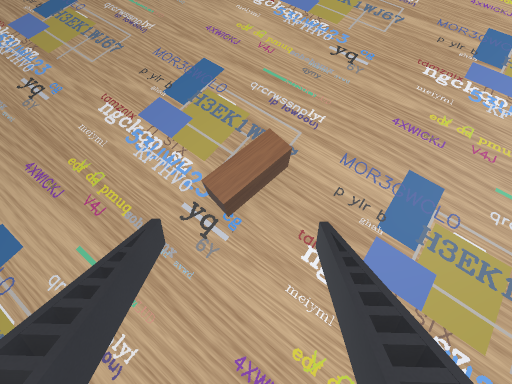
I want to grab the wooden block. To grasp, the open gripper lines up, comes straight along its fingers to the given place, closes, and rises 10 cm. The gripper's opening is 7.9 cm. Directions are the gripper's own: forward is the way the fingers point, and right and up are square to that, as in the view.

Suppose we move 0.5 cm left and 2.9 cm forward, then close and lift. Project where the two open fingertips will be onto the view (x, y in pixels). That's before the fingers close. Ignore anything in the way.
(172, 203) and (299, 205)

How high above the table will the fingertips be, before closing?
3.3 cm

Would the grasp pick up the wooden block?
No.

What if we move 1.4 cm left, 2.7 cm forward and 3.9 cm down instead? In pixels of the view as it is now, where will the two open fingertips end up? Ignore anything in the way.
(168, 254) and (282, 256)

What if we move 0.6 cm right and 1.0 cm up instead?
(172, 215) and (332, 218)
